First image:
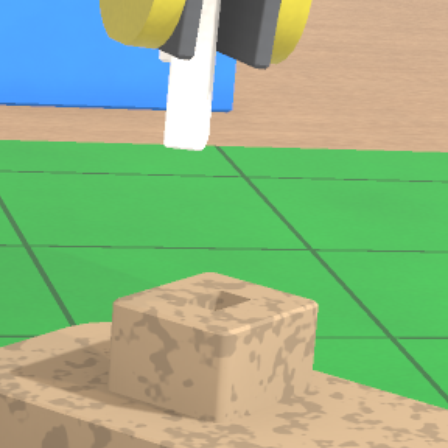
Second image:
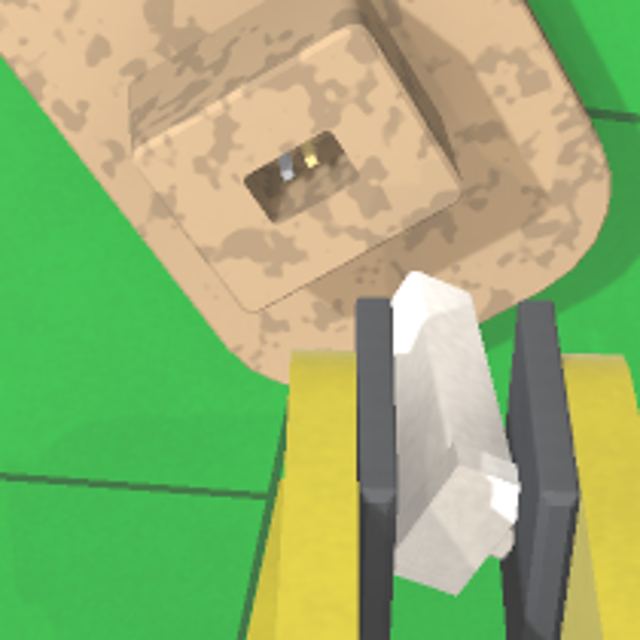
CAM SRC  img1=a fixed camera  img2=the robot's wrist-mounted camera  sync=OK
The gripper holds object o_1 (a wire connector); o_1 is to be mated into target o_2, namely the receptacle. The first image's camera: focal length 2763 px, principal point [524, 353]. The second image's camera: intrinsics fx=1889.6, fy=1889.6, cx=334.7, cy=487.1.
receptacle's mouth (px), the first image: [217, 300]
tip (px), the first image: [185, 143]
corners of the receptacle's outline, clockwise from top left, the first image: [181, 301], [219, 290], [252, 299], [215, 311]
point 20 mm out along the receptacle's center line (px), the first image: [230, 131]
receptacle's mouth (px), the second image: [301, 178]
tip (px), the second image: [414, 320]
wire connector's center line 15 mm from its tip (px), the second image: [445, 472]
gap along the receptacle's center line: 19 mm
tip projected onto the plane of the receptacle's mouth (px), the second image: [376, 174]
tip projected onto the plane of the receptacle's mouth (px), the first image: [174, 302]

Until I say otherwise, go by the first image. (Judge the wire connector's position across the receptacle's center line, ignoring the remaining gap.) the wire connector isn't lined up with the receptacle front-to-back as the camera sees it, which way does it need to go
back, away from the camera

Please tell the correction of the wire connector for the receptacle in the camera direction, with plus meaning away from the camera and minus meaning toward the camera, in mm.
+2 mm

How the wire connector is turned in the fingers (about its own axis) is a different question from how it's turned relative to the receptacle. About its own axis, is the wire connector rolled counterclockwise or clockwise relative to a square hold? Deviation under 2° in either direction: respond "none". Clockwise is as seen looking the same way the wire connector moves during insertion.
clockwise

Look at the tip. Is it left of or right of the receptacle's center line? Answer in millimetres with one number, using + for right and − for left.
-5

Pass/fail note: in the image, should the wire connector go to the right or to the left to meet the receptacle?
To the right

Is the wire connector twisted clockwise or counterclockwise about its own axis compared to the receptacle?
counterclockwise
